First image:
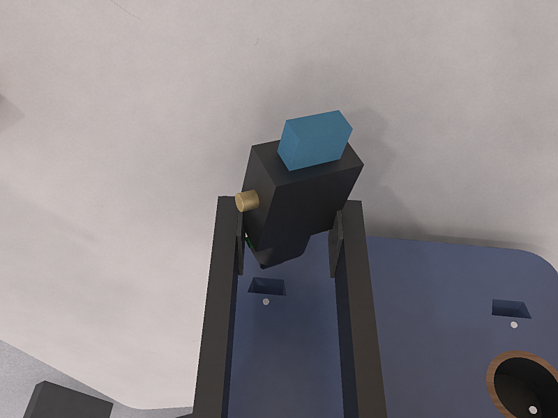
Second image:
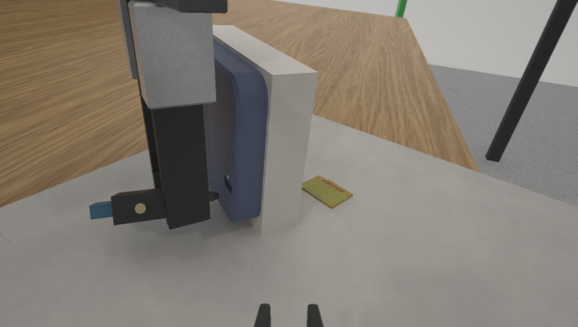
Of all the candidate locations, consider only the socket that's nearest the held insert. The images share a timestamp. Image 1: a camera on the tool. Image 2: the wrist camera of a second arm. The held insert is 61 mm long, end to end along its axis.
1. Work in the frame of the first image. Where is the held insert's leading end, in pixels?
(270, 263)
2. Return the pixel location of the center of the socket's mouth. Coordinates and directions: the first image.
(267, 286)
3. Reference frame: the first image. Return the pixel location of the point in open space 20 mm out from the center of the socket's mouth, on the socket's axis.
(268, 251)
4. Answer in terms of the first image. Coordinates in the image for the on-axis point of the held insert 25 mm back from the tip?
(286, 217)
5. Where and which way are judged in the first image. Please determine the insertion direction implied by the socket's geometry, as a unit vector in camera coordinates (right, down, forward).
[-0.03, 0.63, 0.78]
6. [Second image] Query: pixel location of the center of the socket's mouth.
(228, 185)
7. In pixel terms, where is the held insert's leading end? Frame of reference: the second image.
(218, 195)
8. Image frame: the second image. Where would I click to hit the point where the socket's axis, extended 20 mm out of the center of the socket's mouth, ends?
(191, 193)
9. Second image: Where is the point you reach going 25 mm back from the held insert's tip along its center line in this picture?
(170, 201)
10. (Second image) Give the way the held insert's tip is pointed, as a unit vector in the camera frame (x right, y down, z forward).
[0.94, -0.09, 0.32]
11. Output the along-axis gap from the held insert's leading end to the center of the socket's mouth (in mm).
6
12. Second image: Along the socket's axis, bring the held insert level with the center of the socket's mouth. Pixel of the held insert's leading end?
(227, 193)
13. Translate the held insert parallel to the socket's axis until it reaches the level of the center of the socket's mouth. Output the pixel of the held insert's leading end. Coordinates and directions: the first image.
(270, 272)
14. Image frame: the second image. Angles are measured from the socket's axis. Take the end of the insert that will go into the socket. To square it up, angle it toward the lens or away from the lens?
Away from the lens
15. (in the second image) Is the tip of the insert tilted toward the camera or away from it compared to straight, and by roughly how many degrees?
Toward the camera, 8°
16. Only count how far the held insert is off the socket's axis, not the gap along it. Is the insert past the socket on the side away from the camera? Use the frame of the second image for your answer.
Yes
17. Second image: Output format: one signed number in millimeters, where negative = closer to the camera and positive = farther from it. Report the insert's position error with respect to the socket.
3
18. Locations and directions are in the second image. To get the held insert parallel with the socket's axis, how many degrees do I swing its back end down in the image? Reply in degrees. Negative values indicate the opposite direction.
6
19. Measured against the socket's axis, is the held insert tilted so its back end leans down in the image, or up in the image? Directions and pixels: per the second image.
up
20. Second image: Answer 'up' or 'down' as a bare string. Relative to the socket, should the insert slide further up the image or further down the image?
up
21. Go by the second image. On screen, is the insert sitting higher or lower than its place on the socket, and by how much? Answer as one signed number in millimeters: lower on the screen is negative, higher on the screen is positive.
-4 mm
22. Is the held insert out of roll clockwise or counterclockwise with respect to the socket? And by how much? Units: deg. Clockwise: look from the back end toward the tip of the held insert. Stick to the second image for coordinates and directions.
31° counterclockwise
